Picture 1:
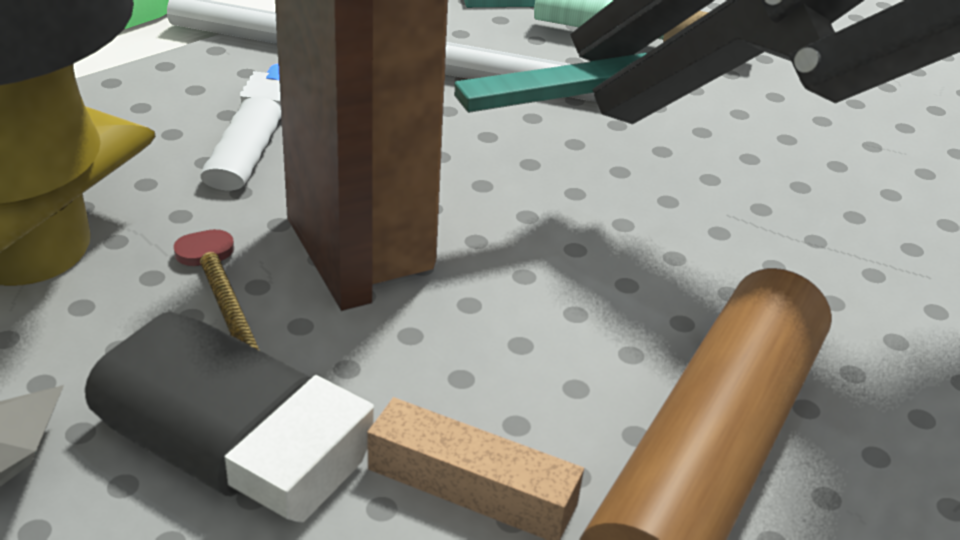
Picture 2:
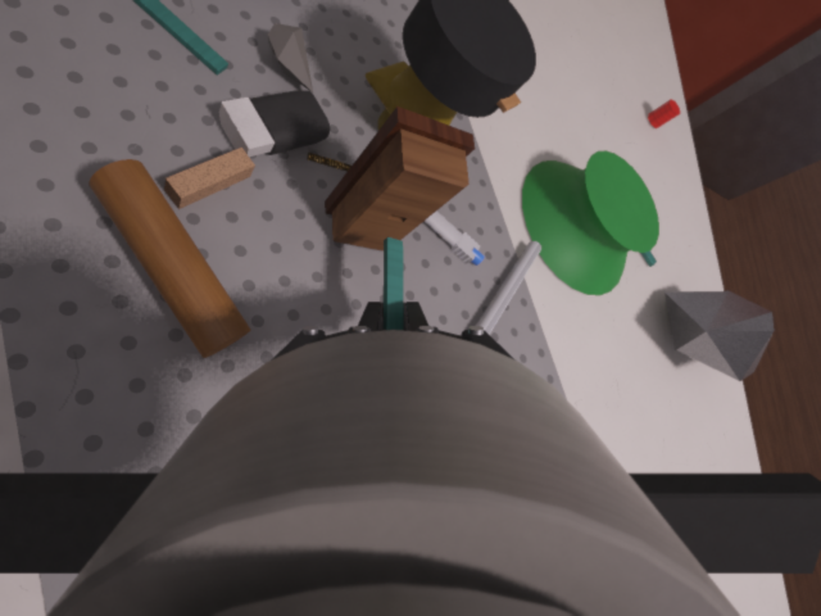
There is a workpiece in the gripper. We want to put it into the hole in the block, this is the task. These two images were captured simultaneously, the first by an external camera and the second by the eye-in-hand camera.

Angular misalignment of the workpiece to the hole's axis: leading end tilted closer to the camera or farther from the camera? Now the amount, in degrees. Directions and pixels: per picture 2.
2° farther

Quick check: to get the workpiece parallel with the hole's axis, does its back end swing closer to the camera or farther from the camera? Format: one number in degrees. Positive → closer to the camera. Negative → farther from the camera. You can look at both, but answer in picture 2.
-2

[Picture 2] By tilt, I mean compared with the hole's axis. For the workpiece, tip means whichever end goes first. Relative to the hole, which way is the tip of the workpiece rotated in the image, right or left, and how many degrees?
Right, 3 degrees

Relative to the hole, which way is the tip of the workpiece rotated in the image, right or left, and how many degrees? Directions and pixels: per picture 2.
Right, 3 degrees
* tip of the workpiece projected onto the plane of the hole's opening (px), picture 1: (415, 105)
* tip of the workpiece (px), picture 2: (393, 240)
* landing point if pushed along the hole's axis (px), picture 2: (392, 218)
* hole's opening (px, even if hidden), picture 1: (411, 97)

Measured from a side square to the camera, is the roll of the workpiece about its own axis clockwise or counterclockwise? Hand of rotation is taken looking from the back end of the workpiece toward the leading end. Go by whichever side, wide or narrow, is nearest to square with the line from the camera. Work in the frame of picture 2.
clockwise

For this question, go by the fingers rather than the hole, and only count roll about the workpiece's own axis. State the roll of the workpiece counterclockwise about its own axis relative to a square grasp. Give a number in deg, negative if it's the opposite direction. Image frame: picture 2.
-31
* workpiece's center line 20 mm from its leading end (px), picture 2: (393, 284)
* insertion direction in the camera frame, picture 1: [-0.90, 0.23, -0.37]
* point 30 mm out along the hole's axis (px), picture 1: (541, 72)
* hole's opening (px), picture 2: (397, 218)
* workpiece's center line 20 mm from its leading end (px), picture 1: (548, 83)
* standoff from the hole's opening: 10.1 mm
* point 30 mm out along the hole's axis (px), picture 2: (401, 284)
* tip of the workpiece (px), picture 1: (460, 97)
